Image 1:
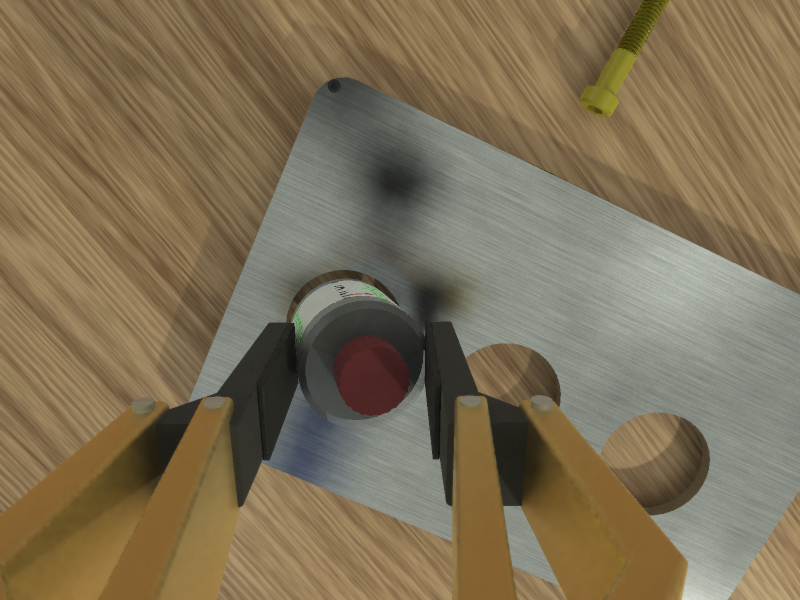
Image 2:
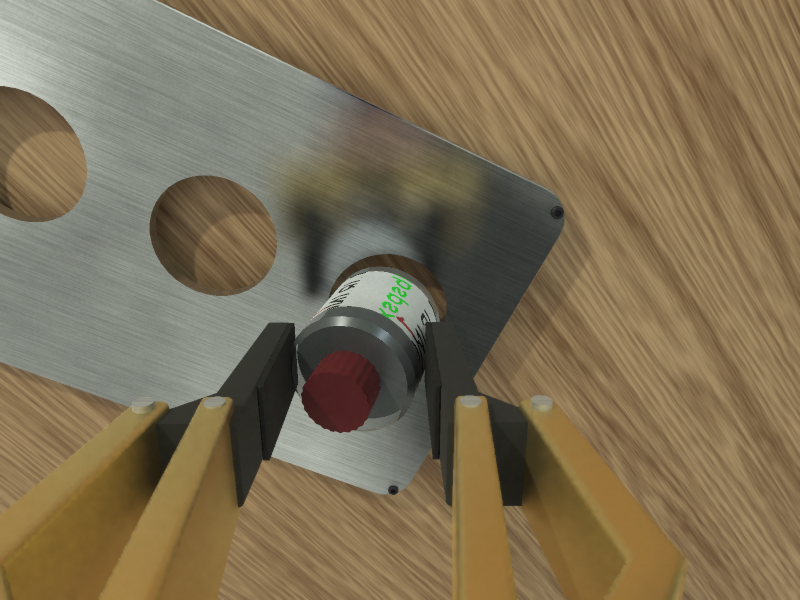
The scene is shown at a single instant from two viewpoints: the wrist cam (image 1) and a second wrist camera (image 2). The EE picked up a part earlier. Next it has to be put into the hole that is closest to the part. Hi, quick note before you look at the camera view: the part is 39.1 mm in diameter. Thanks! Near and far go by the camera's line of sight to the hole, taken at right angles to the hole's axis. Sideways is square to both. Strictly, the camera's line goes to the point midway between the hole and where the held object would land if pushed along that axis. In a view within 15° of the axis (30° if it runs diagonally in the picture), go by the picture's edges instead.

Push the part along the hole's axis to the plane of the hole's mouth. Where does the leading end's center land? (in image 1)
[345, 328]
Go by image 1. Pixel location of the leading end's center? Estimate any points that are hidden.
[344, 330]
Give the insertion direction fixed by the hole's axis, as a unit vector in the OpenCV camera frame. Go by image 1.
[-0.01, -0.20, 0.98]
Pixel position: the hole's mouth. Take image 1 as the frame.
[344, 328]
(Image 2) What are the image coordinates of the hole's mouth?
[387, 310]
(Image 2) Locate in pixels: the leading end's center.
[386, 315]
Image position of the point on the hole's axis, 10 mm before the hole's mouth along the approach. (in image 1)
[342, 335]
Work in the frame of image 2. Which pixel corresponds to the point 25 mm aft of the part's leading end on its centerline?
[367, 348]
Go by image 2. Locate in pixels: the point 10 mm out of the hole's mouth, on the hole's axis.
[386, 322]
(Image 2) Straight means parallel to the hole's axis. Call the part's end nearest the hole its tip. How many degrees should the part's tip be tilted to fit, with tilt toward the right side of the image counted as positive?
-13.7°
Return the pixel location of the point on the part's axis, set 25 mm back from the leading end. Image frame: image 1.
[355, 349]
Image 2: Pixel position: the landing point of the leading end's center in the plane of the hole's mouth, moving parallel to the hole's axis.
[386, 310]
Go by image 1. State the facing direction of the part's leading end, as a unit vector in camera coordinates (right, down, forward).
[-0.24, -0.19, 0.95]
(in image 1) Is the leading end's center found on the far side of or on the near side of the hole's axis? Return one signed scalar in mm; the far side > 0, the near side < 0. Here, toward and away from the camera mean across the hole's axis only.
0
